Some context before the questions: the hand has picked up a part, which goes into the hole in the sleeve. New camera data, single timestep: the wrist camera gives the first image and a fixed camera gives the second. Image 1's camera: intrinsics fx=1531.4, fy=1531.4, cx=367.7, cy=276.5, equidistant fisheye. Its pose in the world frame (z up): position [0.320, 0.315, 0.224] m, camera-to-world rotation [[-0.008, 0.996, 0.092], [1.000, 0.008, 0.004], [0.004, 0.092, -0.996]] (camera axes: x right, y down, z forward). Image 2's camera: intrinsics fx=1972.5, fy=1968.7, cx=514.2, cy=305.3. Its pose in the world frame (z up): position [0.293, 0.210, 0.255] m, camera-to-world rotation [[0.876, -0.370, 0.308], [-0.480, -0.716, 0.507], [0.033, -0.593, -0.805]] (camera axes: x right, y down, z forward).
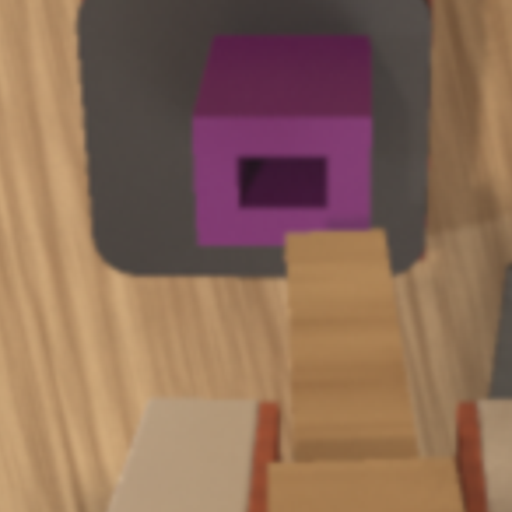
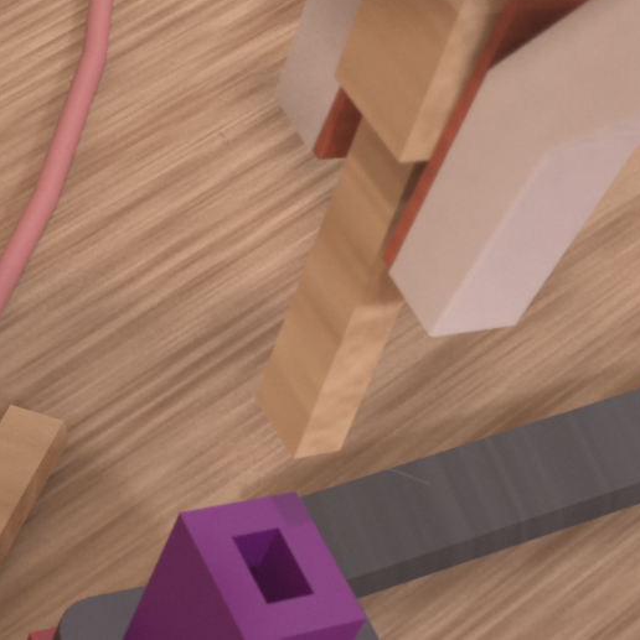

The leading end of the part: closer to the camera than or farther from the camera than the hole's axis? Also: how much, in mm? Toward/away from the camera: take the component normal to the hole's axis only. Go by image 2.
farther, 4 mm
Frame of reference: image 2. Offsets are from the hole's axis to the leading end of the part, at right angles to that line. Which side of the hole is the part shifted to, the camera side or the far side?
The far side, 4 mm.
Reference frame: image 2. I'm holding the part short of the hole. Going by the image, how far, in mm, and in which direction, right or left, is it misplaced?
4 mm, left
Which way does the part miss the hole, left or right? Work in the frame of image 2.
left
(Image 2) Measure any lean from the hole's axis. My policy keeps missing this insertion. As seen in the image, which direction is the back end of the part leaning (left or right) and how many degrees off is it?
Left, 3 degrees
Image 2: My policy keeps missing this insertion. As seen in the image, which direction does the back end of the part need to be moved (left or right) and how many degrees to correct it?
Right, 3 degrees
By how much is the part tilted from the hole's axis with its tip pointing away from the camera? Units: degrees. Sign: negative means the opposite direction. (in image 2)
-2
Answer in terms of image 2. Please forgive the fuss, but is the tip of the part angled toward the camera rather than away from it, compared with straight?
Yes
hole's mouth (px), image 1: (282, 182)
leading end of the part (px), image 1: (335, 258)
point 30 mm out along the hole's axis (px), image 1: (264, 343)
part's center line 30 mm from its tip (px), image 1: (353, 454)
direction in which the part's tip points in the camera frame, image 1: [-0.06, -0.48, 0.88]
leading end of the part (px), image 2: (297, 424)
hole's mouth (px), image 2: (272, 565)
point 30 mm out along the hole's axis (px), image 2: (371, 371)
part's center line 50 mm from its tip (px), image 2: (462, 14)
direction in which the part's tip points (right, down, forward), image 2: [-0.35, 0.73, 0.58]
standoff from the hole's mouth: 16 mm
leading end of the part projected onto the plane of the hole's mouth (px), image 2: (247, 525)
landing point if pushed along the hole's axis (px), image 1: (338, 179)
